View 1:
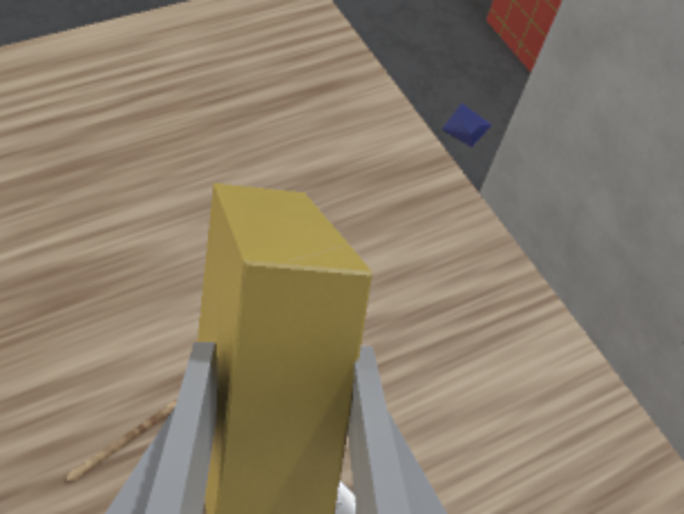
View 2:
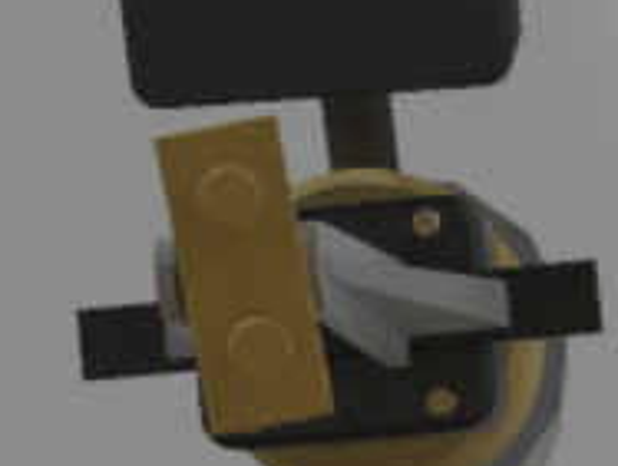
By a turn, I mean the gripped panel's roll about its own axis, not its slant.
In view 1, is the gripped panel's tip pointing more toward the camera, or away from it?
away

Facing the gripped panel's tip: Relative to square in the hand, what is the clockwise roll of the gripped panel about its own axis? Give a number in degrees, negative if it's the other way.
-5.7
